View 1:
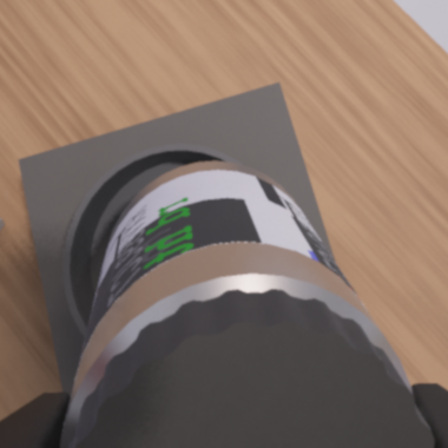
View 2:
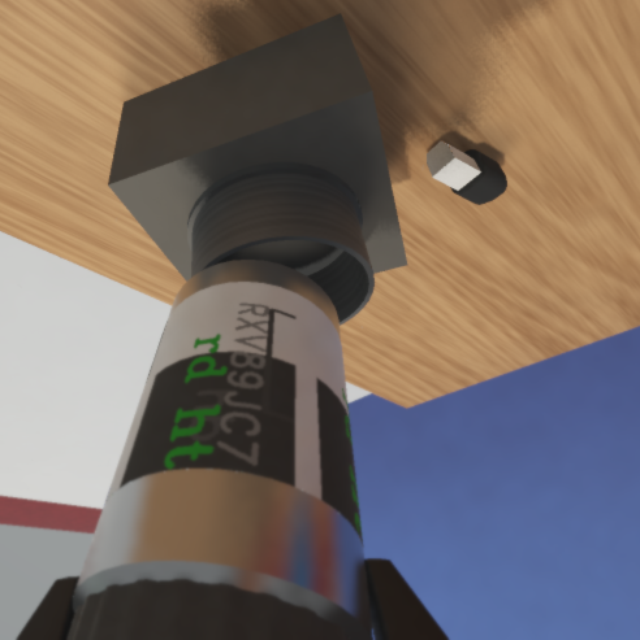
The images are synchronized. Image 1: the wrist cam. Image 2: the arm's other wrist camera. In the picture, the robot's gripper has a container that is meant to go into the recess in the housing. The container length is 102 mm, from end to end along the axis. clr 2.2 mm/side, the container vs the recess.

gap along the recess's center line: 11.9 mm
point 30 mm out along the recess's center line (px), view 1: (164, 258)
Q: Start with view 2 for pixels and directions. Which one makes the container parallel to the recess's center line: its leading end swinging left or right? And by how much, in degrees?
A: left, 7°
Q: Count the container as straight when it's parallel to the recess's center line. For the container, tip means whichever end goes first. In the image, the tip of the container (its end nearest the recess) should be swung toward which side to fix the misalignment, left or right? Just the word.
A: left
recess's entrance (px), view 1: (176, 256)
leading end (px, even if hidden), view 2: (253, 325)
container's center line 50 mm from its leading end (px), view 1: (225, 345)
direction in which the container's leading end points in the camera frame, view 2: [0.13, -0.54, 0.83]
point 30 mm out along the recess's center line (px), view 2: (291, 374)
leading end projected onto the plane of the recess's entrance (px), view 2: (251, 296)
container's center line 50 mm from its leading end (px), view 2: (238, 456)
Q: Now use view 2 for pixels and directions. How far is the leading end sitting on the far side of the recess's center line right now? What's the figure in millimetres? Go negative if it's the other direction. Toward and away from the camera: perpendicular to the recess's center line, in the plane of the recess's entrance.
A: -1.7
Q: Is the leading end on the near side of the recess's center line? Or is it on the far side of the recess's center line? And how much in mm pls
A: near side, 1.7 mm
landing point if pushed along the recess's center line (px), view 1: (213, 262)
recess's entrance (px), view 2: (281, 296)
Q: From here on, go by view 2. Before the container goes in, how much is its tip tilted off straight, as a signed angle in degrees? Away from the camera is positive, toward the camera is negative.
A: +18°
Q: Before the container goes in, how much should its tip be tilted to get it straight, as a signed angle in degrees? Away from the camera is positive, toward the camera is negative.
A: -18°
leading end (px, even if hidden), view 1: (210, 263)
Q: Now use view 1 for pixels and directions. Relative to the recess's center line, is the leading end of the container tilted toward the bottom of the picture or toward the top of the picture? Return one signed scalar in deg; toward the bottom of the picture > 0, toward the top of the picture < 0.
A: -18
